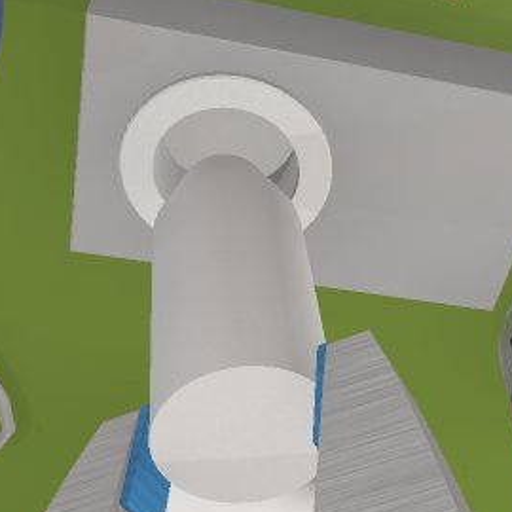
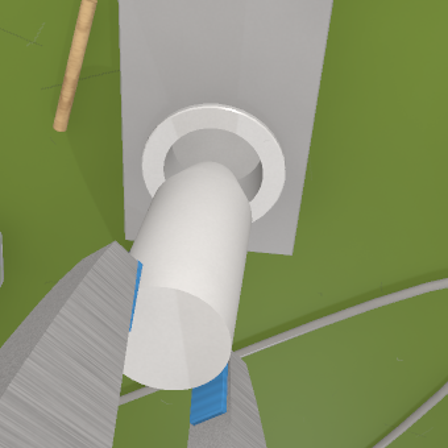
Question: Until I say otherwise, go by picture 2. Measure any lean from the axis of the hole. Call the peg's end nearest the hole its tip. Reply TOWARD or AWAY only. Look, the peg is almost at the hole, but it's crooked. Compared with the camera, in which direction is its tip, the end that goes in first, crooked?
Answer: AWAY
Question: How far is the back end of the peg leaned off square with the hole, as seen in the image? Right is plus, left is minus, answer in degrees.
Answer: -3°
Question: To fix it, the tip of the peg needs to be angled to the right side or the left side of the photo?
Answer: It needs to be angled to the left side.
